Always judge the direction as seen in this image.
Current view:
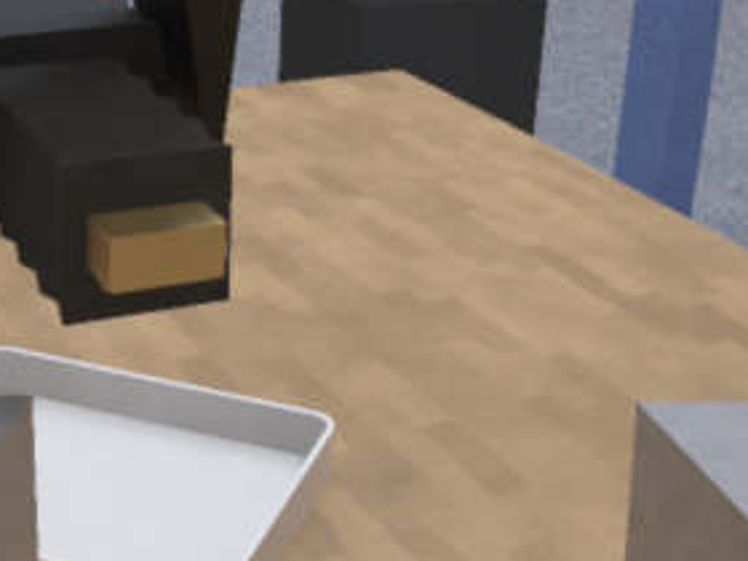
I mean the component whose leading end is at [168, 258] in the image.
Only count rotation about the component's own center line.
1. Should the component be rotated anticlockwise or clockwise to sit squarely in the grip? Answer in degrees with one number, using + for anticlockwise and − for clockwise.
12.6
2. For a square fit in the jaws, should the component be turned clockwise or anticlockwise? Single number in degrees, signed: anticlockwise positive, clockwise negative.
12.6
